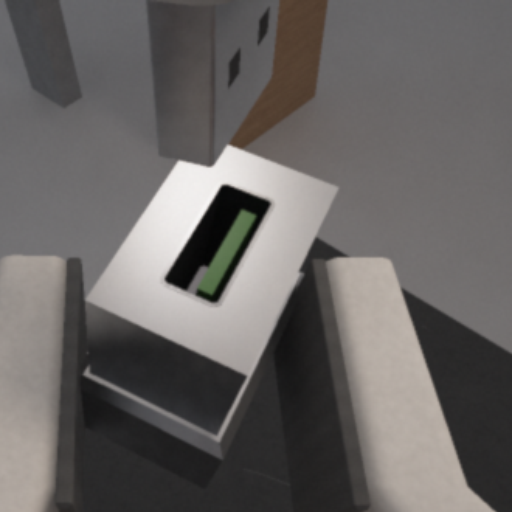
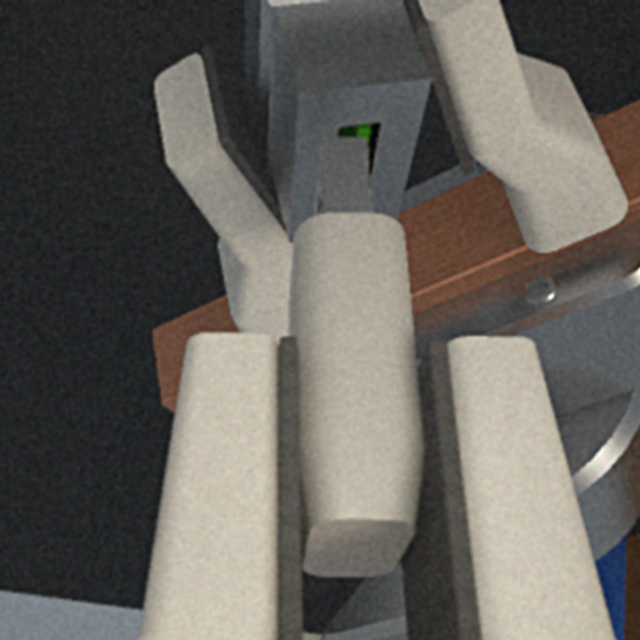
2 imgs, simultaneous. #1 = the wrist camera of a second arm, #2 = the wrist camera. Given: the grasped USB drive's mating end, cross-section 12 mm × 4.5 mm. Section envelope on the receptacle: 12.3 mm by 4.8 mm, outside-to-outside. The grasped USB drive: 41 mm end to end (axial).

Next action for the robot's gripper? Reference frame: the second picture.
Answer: Swing the grasped USB drive's tail end 9° to the right and 4° away from the viewer, pivoting on its tip. Shift the grasped USB drive 2.0 mm to the right and 6.1 mm away from the viewer. Then guide it straight in.

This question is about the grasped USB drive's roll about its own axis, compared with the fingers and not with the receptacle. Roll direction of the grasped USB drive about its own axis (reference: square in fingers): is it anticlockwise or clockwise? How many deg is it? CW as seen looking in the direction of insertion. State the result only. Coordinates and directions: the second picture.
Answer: 0°

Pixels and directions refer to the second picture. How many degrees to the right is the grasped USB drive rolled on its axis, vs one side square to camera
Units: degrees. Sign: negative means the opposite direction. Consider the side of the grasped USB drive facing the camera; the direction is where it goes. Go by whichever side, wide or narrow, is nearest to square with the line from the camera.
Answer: +8
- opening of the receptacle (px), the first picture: (219, 240)
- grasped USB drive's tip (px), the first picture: (216, 116)
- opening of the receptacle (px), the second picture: (352, 169)
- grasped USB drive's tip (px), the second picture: (337, 184)
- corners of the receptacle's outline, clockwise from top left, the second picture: (338, 126), (381, 121), (365, 207), (327, 211)
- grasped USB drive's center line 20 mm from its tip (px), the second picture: (345, 342)
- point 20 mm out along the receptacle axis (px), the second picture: (394, 309)
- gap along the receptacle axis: 7.1 mm
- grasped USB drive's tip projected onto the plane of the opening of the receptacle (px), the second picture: (323, 136)
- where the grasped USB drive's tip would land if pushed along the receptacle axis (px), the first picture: (202, 184)
